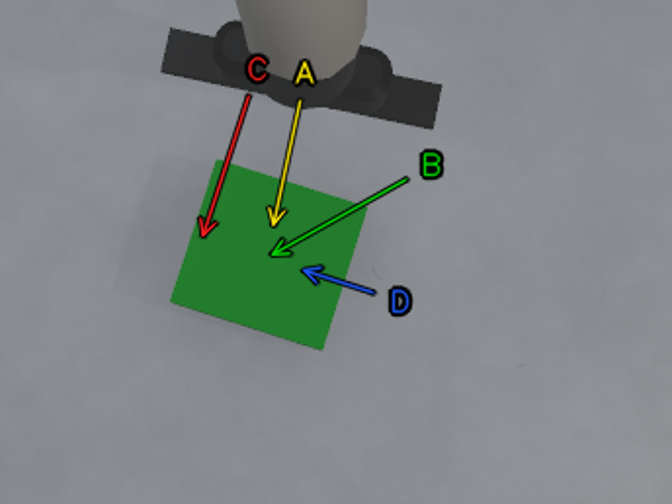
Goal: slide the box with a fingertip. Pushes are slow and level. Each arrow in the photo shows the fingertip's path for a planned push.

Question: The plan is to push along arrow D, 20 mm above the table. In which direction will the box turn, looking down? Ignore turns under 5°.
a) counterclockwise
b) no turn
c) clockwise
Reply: b
